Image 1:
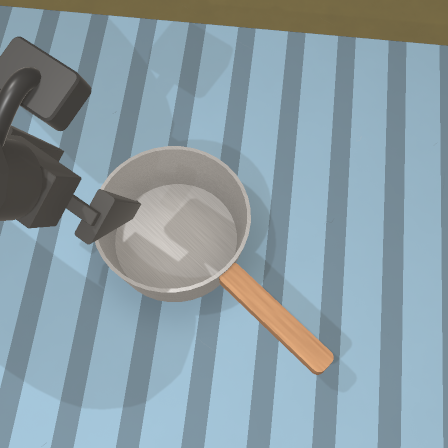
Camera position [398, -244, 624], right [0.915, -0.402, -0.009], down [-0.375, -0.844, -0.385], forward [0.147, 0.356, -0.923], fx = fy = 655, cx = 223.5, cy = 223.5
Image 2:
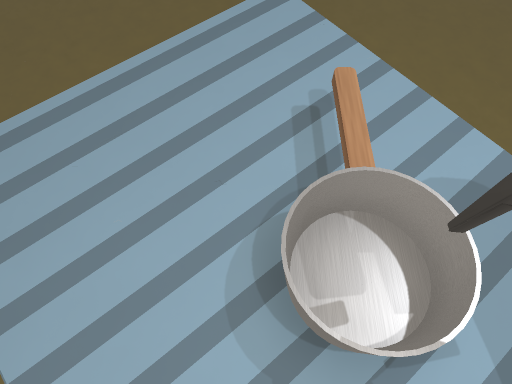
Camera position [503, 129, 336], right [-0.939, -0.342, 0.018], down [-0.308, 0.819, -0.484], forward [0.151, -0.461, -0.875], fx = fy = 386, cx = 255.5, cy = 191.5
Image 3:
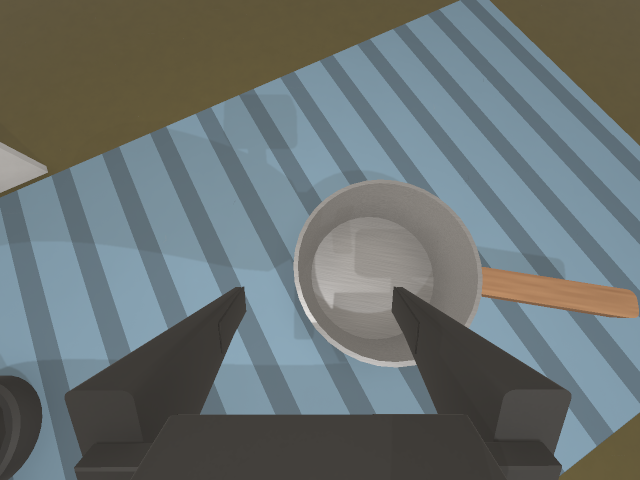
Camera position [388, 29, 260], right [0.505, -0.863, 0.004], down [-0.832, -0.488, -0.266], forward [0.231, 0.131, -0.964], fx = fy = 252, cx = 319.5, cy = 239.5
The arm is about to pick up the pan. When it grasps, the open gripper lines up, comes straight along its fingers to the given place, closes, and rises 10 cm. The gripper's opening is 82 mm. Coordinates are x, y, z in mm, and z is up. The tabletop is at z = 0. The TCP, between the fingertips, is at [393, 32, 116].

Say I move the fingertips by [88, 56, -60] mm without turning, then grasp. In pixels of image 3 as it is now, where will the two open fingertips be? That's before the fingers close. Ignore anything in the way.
[269, 183] and [360, 183]

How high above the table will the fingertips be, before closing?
56 mm

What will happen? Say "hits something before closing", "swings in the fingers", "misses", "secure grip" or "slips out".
hits something before closing
